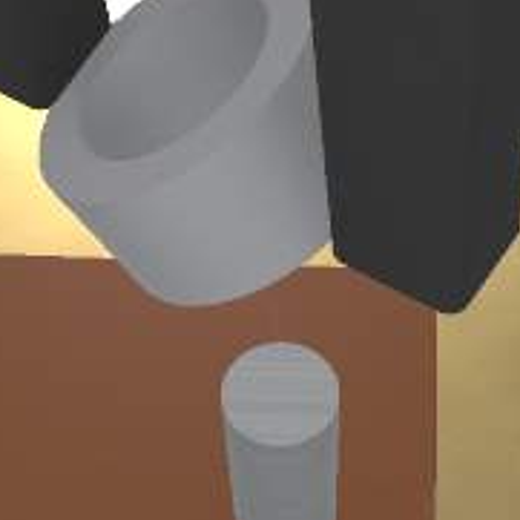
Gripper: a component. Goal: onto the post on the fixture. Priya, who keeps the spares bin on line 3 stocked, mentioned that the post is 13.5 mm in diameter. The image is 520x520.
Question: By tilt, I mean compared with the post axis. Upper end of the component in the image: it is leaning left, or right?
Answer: left
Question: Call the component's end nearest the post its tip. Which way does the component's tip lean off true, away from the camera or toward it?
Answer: Toward
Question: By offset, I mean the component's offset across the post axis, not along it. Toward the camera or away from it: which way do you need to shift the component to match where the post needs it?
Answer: Away
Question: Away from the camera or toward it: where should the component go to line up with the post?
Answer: Away from it
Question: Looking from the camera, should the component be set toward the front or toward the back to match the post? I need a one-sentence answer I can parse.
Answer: It should be set toward the back.
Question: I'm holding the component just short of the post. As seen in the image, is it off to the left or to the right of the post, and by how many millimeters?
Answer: To the left, 1 mm
